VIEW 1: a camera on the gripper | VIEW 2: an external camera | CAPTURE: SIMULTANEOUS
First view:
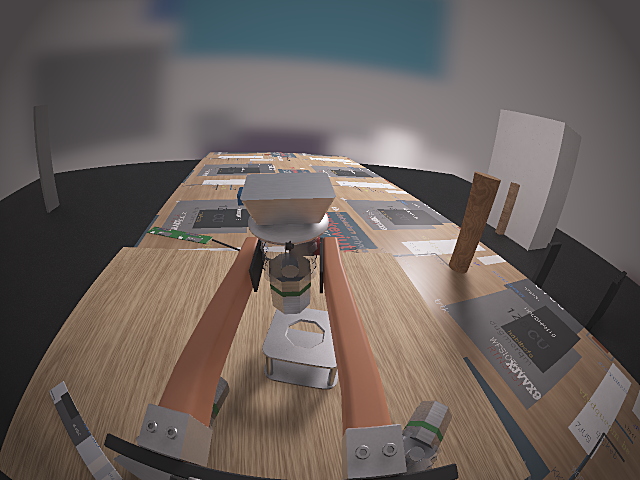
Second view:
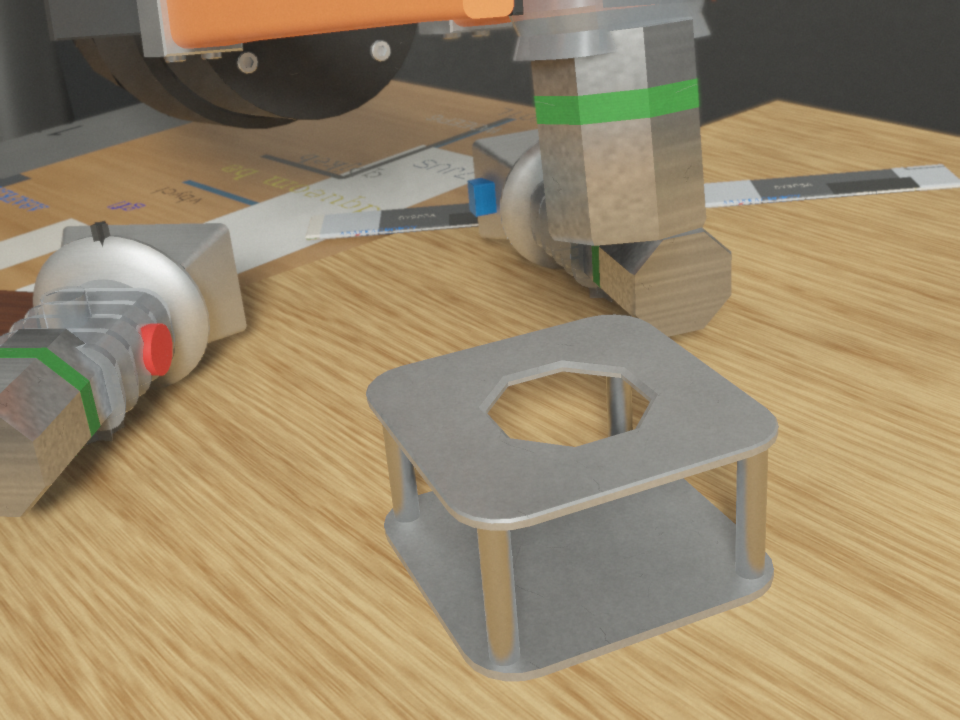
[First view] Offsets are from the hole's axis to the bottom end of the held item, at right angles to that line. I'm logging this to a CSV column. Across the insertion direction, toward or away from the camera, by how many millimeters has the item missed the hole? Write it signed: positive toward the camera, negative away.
-2.8
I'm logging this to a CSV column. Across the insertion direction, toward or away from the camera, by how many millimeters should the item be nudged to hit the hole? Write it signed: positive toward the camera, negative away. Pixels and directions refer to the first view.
2.8
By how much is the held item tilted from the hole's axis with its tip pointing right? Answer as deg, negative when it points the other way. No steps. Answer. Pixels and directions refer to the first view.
3
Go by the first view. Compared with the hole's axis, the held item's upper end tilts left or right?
Left
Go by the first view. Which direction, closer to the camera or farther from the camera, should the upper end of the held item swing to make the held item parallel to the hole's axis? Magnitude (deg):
10° farther
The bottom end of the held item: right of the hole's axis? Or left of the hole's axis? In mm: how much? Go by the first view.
11.7 mm left
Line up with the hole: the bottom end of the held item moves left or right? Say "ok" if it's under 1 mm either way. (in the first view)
Right
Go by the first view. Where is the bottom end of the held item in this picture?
(291, 300)
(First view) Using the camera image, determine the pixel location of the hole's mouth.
(305, 333)
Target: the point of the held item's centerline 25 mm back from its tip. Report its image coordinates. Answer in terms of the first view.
(290, 274)
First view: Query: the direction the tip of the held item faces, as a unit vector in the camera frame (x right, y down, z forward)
[-0.05, 0.80, 0.59]
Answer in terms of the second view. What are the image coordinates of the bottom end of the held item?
(628, 227)
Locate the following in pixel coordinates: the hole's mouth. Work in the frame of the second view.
(568, 400)
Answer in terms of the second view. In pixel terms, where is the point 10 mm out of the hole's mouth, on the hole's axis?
(565, 348)
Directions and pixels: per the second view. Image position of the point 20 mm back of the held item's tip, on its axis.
(617, 103)
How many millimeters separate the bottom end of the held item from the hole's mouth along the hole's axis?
29.4 mm
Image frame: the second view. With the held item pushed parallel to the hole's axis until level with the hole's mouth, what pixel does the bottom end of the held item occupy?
(632, 386)
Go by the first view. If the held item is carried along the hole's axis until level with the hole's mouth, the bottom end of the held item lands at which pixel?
(289, 329)
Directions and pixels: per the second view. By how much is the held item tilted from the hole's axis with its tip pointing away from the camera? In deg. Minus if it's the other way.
-10
